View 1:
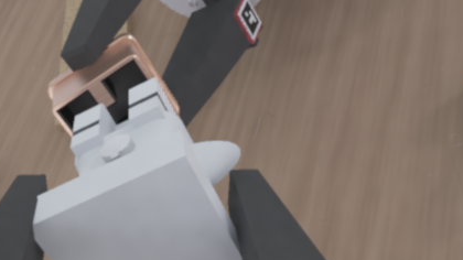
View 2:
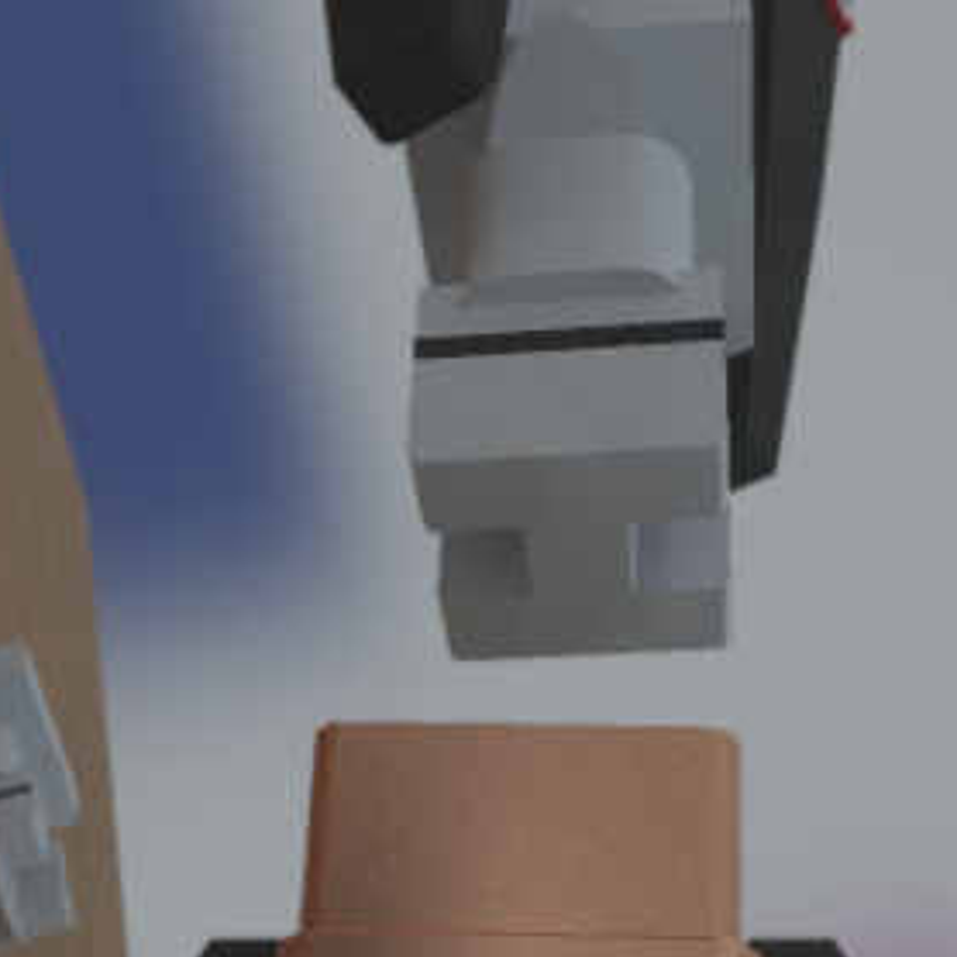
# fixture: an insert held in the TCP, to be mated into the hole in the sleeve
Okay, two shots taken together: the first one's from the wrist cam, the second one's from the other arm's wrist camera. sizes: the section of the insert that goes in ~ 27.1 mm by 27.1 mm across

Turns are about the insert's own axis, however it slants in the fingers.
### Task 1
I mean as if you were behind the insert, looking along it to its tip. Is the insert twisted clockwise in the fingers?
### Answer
no
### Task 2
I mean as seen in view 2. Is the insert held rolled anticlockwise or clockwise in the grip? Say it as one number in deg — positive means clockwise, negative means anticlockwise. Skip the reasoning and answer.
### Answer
26.4
